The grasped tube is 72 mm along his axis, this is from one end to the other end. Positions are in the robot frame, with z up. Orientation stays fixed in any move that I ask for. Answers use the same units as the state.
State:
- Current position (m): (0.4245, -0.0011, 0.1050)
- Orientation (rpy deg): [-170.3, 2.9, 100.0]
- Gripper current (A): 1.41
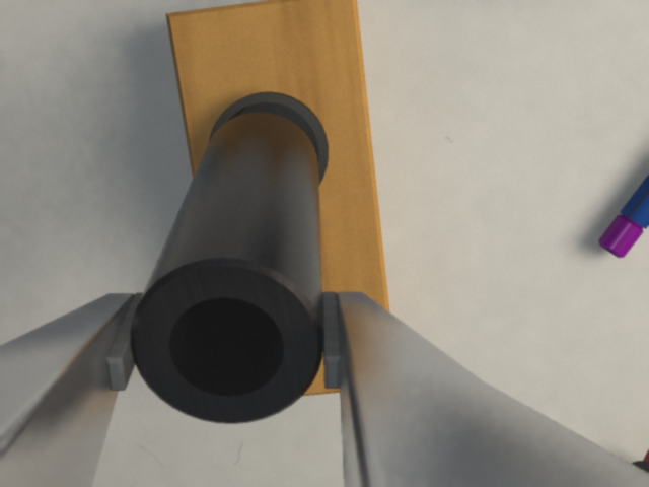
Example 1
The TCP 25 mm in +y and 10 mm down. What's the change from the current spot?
(0.0000, 0.0250, -0.0100)
